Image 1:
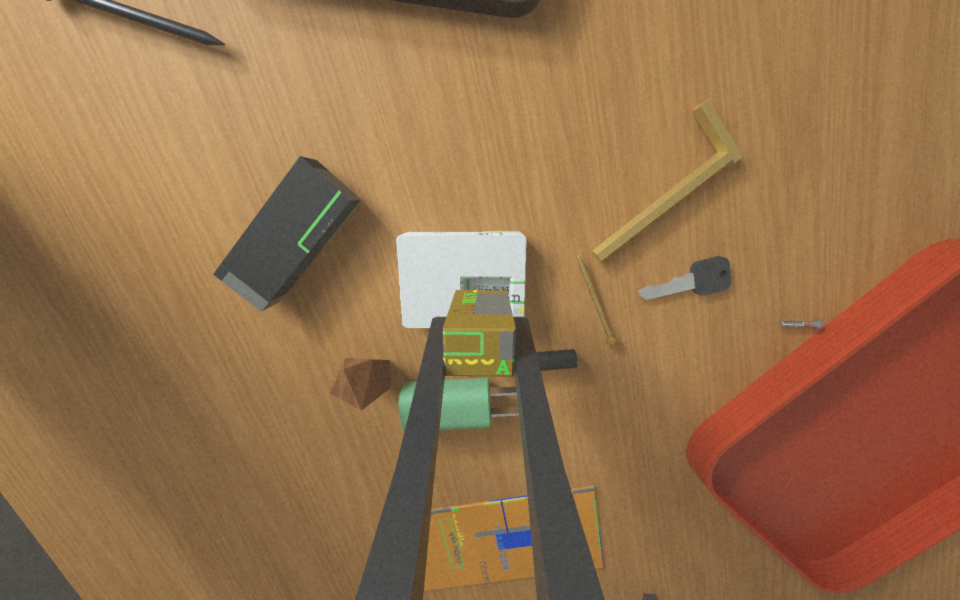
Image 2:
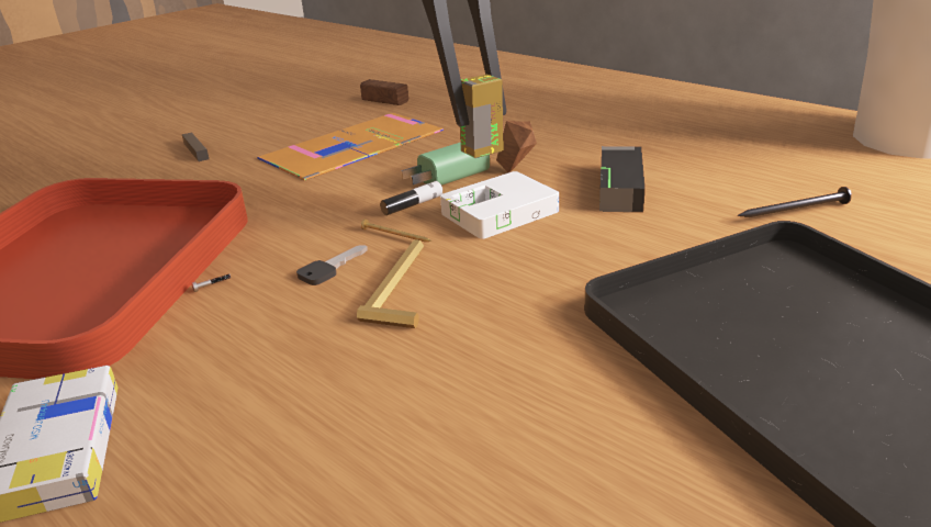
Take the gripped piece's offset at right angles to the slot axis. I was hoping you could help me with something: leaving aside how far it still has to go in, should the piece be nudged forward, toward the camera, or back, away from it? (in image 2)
back

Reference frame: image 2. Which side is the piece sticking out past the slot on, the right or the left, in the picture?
right

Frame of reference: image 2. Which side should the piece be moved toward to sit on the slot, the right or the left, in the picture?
left
